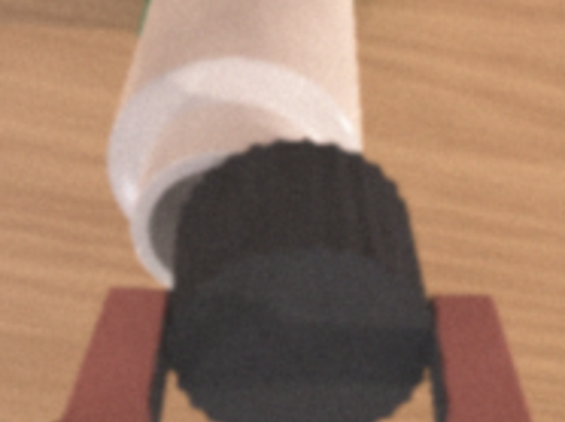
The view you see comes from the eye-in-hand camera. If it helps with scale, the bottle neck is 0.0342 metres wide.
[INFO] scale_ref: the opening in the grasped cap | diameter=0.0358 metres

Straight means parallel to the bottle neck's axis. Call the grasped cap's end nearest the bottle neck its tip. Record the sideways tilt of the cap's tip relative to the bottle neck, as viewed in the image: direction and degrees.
Left, 3.3°
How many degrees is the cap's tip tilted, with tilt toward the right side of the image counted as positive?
-3.3°
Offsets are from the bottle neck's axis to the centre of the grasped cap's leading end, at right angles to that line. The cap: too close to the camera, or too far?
Too close
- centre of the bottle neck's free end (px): (227, 234)
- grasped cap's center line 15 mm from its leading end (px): (297, 293)
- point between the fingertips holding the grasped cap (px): (299, 316)
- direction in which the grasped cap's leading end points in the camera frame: [-0.03, -0.52, 0.85]
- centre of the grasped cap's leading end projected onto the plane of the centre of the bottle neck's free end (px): (294, 227)
